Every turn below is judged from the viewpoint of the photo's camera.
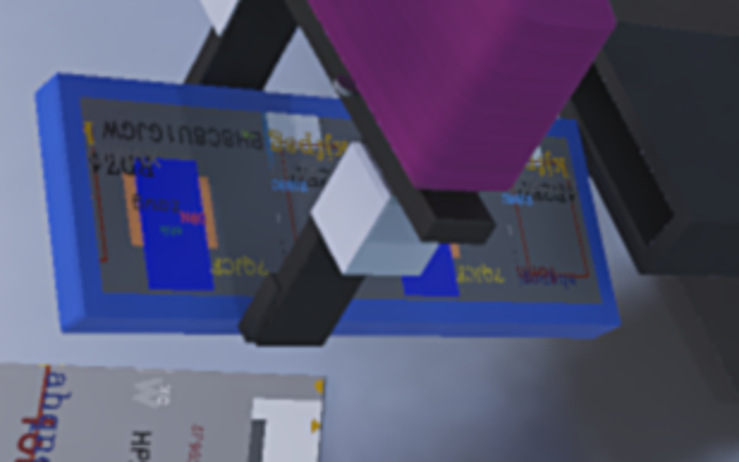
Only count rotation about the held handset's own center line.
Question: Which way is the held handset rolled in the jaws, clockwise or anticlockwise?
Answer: Clockwise
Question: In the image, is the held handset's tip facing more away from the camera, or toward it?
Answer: Away
